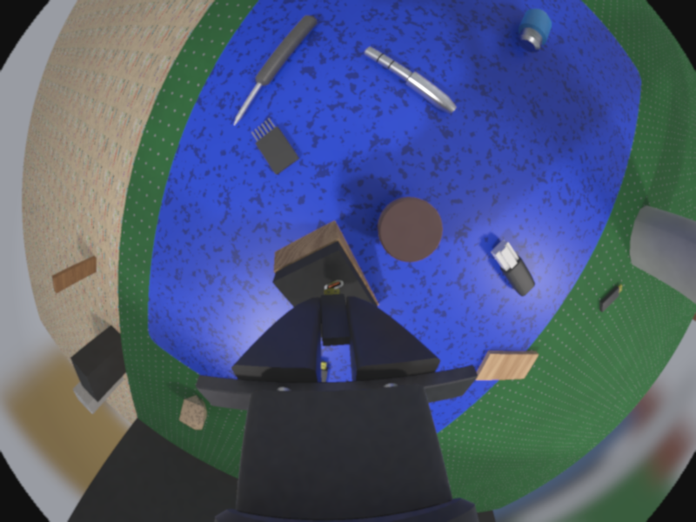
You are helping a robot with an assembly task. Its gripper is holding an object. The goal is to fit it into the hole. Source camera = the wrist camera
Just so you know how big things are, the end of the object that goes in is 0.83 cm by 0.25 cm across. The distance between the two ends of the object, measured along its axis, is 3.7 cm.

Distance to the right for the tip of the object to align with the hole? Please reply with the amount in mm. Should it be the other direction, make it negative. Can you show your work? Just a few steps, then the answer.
Tip at [331, 290], hole at [333, 285]
Gap along the axis ≈ 2.3 mm
Pushed straight in, it lands at [331, 287]
Its miss has a component of 2.2 px to the left
Scale that way ≈ 1.84 px/mm
Offset = 2.2 / 1.84 = 1.2 mm
Final answer: 1.2
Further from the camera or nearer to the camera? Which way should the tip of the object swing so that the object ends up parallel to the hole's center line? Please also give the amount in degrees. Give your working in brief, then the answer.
If it were straight, the object would be seen about 39° from end-on
It's seen about 36° from end-on
Its rear end leans 39 - 36 = 3° nearer to the camera, so its tip points further from the camera
Final answer: 3° nearer
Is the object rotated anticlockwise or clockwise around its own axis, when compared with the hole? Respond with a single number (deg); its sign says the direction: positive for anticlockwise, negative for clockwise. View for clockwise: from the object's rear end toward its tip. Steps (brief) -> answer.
Across its tip, its midline runs from [324, 290] to [339, 289]
Matched to the hole, that would run from [325, 293] to [338, 286]
So it's rolled about 28° clockwise
Final answer: -28
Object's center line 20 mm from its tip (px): [334, 314]
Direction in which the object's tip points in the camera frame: [-0.11, -0.49, 0.87]
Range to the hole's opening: 13.3 cm
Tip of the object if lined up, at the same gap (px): [333, 288]
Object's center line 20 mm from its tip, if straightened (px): [332, 316]
